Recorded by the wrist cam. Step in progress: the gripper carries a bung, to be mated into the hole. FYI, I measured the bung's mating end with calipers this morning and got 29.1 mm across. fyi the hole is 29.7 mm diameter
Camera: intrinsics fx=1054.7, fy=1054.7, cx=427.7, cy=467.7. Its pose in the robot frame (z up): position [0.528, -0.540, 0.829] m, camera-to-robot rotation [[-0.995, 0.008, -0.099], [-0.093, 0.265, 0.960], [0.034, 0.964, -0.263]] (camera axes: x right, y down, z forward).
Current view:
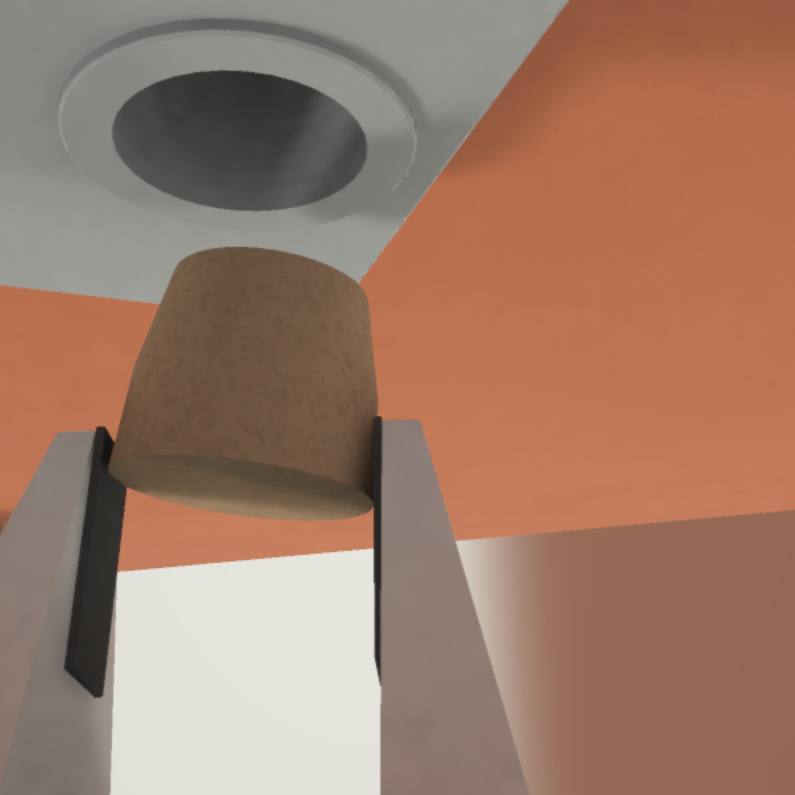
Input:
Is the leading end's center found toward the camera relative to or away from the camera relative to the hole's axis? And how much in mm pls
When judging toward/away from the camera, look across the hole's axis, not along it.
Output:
8.5 mm away
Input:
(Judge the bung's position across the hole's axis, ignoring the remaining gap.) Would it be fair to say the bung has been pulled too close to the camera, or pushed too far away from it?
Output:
pushed
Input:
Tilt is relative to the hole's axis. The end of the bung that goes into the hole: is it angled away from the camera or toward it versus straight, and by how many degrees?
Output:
Toward the camera, 2°
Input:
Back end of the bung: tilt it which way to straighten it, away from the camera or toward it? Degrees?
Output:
Toward the camera, 2°
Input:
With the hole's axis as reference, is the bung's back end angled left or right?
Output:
Left
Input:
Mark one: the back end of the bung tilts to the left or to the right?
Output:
left
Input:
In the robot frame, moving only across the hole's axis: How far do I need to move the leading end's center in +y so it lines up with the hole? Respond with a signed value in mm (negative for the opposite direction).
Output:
-8.7
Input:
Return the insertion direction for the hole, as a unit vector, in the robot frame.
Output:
[0.00, 0.00, -1.00]
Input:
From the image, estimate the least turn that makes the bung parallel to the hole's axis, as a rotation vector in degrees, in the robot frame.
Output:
[1, -7, 0]
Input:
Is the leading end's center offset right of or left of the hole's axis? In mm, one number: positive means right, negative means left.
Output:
3.7
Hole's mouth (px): (242, 148)
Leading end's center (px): (272, 291)
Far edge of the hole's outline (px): (243, 210)
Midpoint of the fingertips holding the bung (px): (246, 442)
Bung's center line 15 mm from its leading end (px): (255, 406)
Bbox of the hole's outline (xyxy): [112, 70, 366, 210]
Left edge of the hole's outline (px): (113, 141)
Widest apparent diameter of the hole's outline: 255 px
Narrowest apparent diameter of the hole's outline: 139 px
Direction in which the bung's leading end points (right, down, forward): [0.10, -0.96, 0.25]
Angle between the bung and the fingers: 15°
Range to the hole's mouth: 13.3 cm
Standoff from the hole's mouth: 14.3 mm
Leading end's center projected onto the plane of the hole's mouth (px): (272, 187)
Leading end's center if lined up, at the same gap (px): (240, 258)
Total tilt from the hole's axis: 8°
